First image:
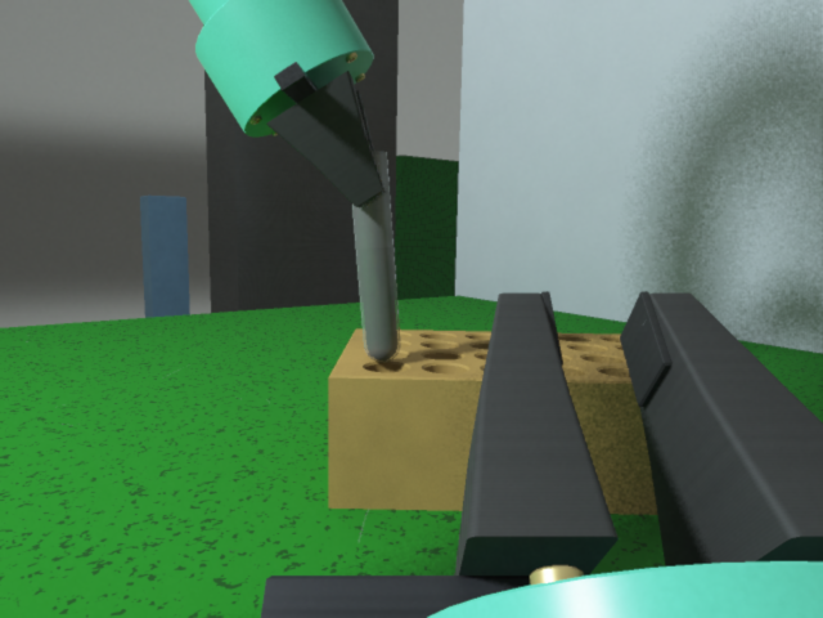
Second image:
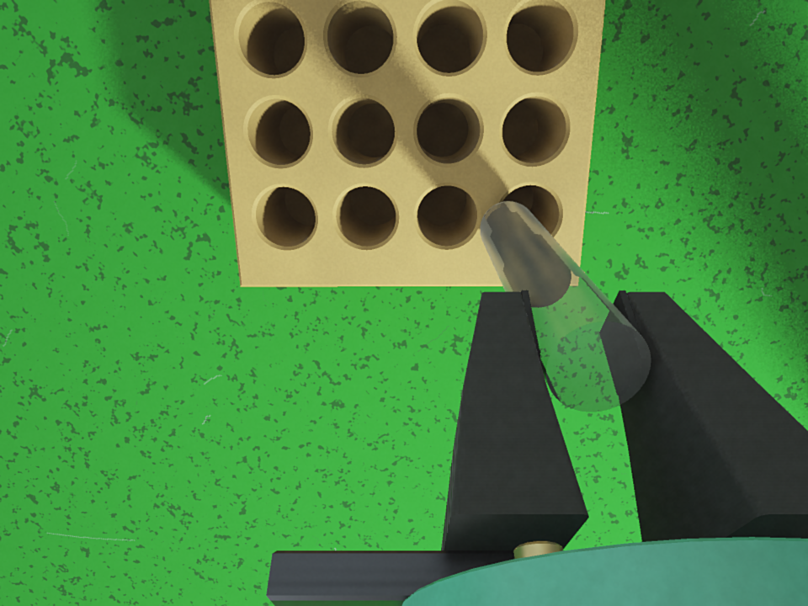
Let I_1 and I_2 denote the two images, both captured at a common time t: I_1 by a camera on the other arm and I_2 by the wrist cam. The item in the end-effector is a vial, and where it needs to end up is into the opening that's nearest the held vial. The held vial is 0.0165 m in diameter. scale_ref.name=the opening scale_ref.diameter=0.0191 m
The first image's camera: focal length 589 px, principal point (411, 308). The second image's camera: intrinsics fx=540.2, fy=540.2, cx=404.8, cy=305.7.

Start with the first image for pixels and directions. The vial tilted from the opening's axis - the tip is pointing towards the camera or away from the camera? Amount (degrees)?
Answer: away, 1°

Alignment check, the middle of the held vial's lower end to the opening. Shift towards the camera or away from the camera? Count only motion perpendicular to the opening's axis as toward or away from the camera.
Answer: towards

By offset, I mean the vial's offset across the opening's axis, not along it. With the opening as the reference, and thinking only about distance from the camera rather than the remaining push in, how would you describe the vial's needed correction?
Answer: Closer to the camera

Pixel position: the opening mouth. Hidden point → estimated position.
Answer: (386, 366)

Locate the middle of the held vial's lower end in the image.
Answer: (383, 361)

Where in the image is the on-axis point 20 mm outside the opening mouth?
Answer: (387, 321)

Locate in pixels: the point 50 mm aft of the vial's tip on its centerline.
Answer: (374, 249)

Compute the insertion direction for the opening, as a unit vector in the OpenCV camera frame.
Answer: [-0.02, 0.99, 0.14]

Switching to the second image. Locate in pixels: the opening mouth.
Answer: (529, 216)

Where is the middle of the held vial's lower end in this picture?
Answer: (503, 222)

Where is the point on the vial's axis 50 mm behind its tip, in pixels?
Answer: (539, 278)

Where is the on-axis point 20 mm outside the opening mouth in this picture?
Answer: (543, 227)

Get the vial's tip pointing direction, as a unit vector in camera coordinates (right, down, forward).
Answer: [0.00, -0.40, 0.92]

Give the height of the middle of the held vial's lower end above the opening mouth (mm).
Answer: 0.3 mm

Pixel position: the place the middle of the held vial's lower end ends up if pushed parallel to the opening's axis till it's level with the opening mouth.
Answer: (502, 222)

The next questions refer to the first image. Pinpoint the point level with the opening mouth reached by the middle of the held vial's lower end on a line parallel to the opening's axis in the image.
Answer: (383, 362)

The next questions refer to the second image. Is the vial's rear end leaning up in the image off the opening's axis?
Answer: no

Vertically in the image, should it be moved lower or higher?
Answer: Higher

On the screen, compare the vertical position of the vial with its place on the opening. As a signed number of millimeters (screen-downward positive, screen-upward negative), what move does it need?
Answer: -1.8 mm
